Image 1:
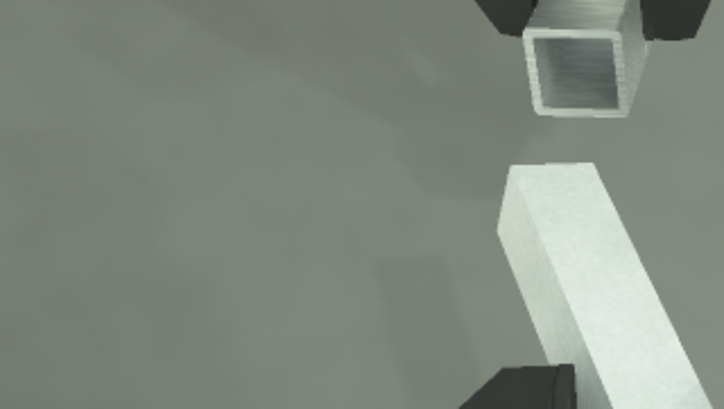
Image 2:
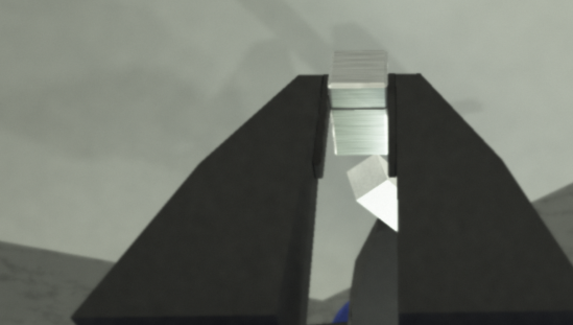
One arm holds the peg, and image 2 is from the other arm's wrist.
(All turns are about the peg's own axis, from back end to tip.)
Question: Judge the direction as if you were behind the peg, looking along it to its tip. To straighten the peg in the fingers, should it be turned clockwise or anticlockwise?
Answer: anticlockwise

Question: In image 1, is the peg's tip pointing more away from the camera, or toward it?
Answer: away

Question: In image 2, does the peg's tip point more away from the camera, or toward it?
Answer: toward
